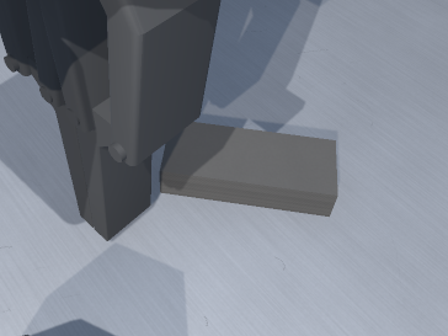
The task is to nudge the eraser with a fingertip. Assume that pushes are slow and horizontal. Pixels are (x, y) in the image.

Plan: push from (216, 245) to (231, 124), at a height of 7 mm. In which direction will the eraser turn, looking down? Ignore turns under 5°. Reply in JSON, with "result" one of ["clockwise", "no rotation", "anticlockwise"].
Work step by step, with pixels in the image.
In the image, it goes mostly up.
The center of mass is at (248, 166).
The push's line passes left of the center of mass.
Pushing up, left of the center of mass, turns it clockwise.
Answer: {"result": "clockwise"}
